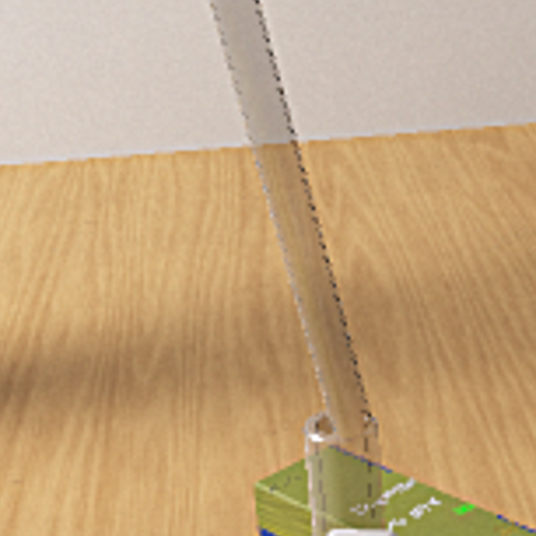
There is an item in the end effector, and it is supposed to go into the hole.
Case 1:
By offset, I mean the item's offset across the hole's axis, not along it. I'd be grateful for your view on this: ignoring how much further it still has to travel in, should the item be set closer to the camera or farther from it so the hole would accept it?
farther
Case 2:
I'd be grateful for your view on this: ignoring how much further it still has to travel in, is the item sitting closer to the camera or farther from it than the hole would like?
closer
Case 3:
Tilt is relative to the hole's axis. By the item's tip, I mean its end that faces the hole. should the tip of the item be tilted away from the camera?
no
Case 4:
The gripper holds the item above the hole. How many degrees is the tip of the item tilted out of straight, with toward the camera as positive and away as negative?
-6°
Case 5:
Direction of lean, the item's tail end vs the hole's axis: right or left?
left
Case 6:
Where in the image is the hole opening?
(340, 423)
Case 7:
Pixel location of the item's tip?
(353, 426)
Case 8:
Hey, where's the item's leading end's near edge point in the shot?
(354, 437)
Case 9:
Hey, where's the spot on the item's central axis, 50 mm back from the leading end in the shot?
(257, 84)
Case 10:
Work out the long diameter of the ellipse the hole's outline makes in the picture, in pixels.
50 px
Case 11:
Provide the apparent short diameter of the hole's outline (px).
22 px
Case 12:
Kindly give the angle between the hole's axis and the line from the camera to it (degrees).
64 degrees
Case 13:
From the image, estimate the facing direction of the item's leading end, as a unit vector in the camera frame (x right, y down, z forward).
[0.18, 0.85, 0.50]
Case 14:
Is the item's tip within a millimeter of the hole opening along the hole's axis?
yes
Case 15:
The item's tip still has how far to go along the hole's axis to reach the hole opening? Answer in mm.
1 mm
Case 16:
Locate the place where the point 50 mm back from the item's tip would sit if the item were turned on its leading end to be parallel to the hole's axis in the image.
(324, 62)
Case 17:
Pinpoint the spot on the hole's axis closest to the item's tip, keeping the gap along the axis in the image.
(340, 417)
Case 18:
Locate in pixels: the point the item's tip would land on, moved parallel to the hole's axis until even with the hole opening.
(353, 431)
